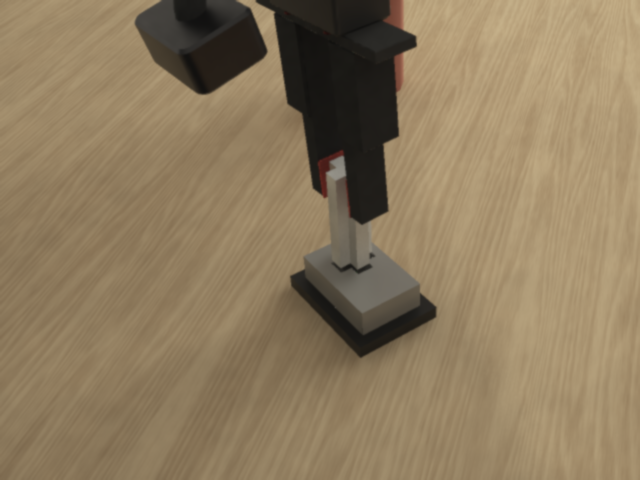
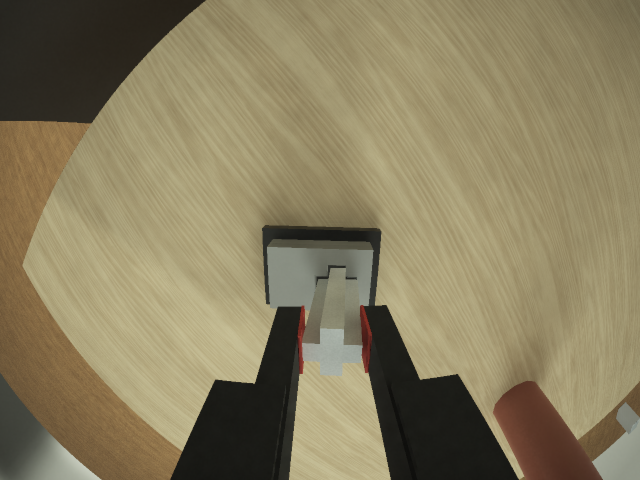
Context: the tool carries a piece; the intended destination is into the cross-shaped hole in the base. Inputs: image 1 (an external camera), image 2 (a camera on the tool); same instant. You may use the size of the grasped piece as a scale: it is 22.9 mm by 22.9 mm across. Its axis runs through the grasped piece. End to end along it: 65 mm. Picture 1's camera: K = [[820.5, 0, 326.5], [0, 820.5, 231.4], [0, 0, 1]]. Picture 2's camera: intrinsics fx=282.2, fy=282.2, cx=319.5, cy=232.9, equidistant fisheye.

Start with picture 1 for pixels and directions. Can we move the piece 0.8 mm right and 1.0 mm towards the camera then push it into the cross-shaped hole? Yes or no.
No. Tilt the piece's tail end 3° away from the camera, pivoting on its tip. Then make that move, and guide it straight in.
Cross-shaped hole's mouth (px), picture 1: [353, 259]
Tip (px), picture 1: [352, 255]
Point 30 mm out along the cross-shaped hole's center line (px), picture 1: [351, 219]
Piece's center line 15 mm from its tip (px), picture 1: [351, 237]
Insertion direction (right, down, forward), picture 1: [0.06, 0.78, 0.62]
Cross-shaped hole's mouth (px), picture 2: [335, 284]
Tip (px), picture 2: [337, 286]
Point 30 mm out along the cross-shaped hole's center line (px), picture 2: [335, 310]
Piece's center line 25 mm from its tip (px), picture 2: [336, 305]
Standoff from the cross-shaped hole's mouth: 2.1 mm
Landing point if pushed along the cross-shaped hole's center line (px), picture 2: [337, 284]
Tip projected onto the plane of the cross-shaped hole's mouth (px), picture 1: [352, 258]
